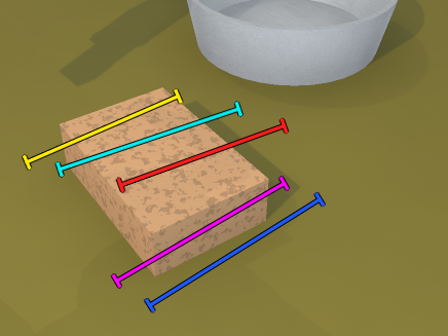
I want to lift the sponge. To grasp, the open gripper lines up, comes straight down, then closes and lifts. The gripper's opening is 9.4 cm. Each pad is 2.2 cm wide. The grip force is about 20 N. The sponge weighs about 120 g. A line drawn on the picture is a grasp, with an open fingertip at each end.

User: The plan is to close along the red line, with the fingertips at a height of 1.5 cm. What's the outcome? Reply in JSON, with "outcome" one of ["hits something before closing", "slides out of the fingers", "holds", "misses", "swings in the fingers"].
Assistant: {"outcome": "hits something before closing"}
